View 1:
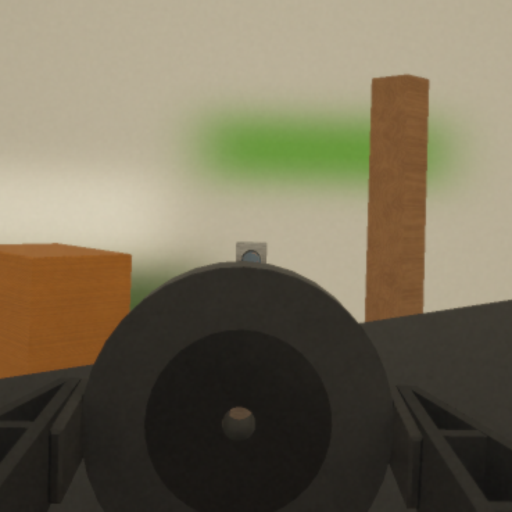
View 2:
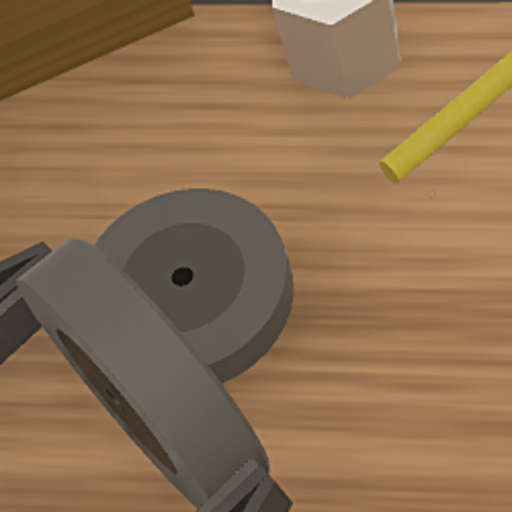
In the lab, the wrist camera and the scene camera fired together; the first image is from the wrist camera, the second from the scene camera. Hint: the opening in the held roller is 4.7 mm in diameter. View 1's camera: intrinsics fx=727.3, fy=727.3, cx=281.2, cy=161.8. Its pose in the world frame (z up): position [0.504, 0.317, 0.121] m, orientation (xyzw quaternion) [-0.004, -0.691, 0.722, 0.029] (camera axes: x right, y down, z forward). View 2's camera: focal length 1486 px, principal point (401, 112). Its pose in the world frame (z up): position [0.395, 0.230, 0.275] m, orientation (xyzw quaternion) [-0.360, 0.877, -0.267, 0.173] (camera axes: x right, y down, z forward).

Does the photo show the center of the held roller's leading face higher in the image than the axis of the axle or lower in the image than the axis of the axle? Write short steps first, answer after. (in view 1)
Leading end at (239, 404), axle at (255, 326)
Gap along the axis ≈ 41.1 mm
Pushed straight on, it lands at (241, 348)
Its miss has a component of 21.1 px toward the bottom of the picture
Scale that way ≈ 4.76 px/mm
Offset = 21.1 / 4.76 = 4.4 mm
Answer: lower
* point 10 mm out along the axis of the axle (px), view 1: (255, 336)
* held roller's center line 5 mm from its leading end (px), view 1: (239, 413)
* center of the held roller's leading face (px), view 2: (171, 355)
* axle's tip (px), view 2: (388, 172)
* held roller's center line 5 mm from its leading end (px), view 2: (143, 378)
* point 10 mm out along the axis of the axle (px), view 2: (339, 214)
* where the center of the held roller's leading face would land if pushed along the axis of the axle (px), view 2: (380, 179)
